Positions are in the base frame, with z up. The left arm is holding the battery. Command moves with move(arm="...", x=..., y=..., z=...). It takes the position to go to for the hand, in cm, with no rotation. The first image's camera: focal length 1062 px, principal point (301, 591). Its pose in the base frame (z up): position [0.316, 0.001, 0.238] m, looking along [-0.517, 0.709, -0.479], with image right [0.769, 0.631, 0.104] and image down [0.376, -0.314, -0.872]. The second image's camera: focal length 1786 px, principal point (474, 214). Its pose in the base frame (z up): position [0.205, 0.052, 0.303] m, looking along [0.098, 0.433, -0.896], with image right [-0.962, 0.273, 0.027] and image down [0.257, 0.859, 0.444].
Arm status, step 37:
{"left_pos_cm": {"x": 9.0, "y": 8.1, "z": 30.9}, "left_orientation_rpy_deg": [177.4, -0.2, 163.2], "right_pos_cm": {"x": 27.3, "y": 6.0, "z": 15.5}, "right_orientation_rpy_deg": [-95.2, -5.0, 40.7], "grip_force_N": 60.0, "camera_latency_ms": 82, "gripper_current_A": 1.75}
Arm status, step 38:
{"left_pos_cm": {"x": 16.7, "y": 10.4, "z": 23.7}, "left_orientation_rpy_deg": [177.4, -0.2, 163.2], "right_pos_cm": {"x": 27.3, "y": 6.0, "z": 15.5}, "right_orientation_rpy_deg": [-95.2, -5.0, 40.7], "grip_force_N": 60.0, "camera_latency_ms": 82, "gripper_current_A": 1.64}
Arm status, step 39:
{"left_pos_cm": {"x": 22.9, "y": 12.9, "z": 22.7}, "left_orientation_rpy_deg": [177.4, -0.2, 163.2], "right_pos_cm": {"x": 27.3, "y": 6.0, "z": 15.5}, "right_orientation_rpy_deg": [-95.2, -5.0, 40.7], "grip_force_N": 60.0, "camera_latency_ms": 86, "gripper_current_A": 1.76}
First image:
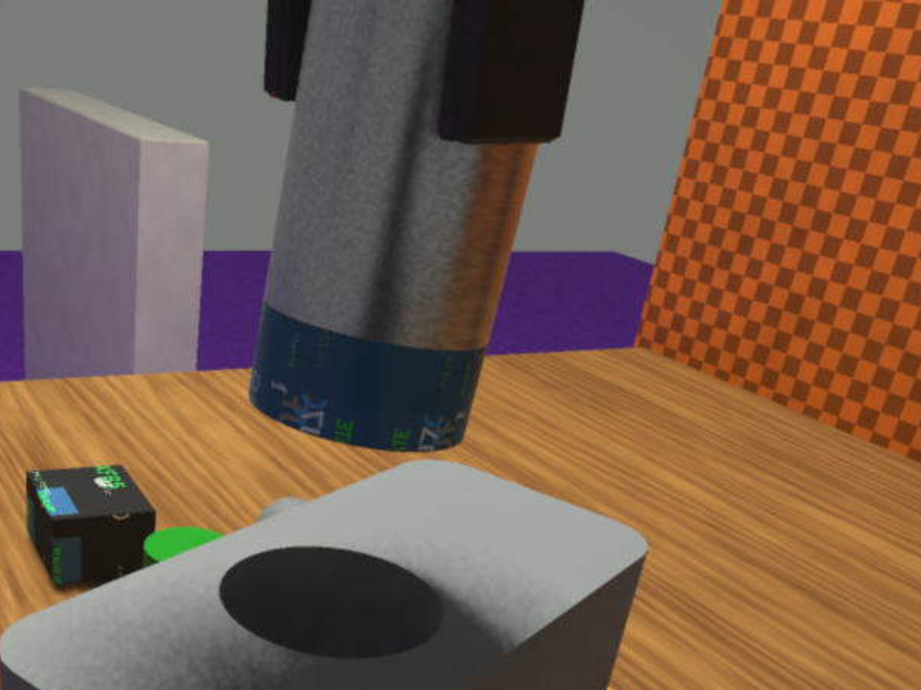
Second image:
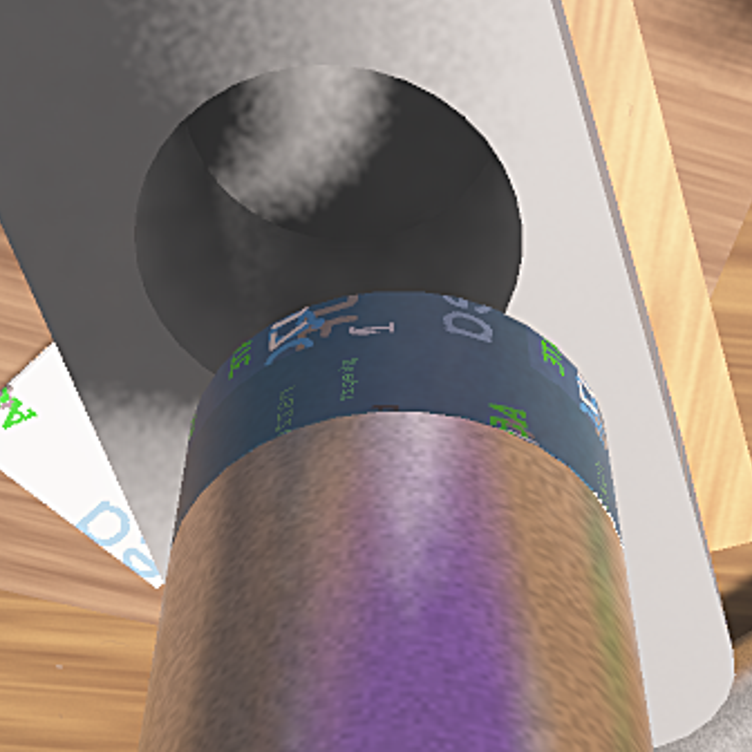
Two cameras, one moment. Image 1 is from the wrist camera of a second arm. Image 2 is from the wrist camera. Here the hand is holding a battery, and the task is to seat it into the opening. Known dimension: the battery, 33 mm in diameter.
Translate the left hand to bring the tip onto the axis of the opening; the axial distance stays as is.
move(arm="left", x=23.4, y=12.2, z=22.7)

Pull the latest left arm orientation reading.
[177.4, -0.2, 163.2]

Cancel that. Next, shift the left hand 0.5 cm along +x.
move(arm="left", x=23.4, y=12.9, z=22.7)
